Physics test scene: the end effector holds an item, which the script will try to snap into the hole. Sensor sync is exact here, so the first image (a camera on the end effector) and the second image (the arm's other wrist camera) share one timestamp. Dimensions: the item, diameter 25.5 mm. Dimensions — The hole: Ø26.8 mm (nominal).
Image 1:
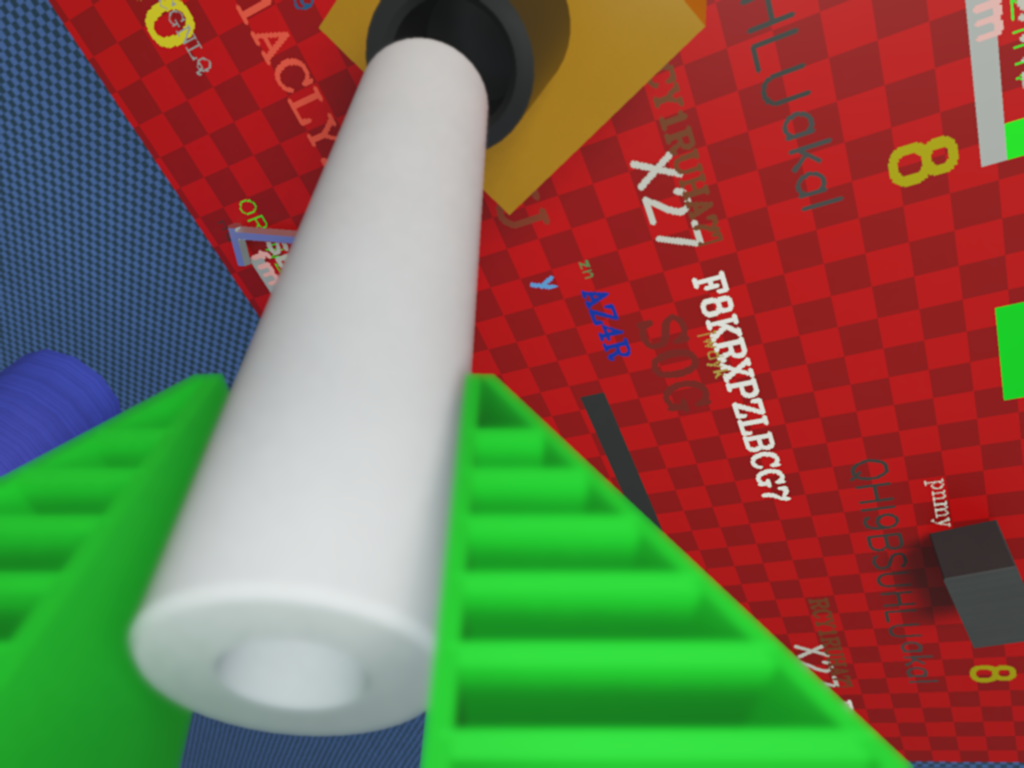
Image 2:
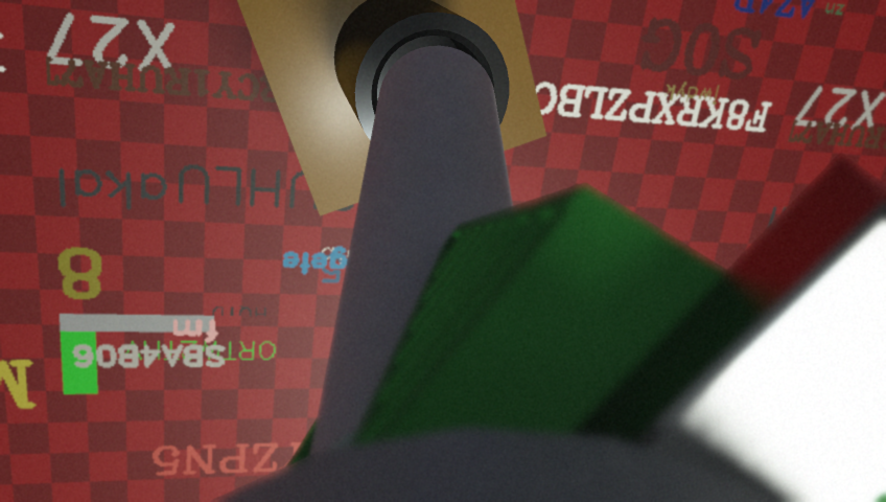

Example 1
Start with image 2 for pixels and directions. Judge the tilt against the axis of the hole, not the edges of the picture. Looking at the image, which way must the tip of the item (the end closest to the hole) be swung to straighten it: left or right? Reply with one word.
left
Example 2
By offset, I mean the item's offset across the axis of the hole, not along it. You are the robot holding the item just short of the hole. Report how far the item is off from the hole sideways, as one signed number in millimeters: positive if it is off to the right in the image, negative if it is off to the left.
-3.0 mm
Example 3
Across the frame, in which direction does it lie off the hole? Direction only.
left
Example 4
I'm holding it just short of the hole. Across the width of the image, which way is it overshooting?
To the left.
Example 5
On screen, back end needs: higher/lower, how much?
Higher, 7°
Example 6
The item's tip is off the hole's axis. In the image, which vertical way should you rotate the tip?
Down
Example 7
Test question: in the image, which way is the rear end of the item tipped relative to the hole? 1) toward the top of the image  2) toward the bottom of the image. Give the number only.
2
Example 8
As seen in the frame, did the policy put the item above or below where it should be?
Above
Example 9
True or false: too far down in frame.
False
